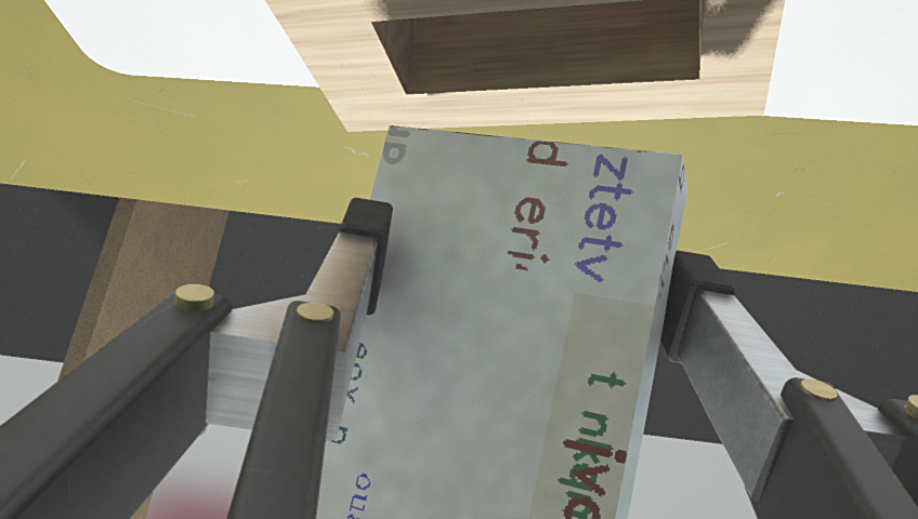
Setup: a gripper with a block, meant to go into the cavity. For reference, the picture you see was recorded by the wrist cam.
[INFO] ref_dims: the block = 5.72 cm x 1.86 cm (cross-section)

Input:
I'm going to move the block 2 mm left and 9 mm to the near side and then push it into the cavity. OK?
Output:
No. Swing the block's rear end 7 degrees right and 14 degrees to the near side, pivoting on its leading end. Twist it 3 degrees clockwise, as seen from its rear end. Then make that move, and slide it straight in.
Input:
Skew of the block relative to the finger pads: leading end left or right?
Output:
right
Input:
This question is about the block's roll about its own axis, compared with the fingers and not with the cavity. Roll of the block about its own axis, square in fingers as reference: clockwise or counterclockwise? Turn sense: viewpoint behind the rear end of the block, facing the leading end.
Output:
counterclockwise
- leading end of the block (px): (537, 156)
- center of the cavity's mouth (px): (537, 50)
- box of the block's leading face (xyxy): [389, 124, 688, 188]
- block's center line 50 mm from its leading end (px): (481, 407)
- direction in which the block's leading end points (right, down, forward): [0.22, -0.96, 0.17]
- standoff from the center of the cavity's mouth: 18 mm
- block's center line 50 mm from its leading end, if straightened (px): (514, 404)
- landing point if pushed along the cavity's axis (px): (543, 80)
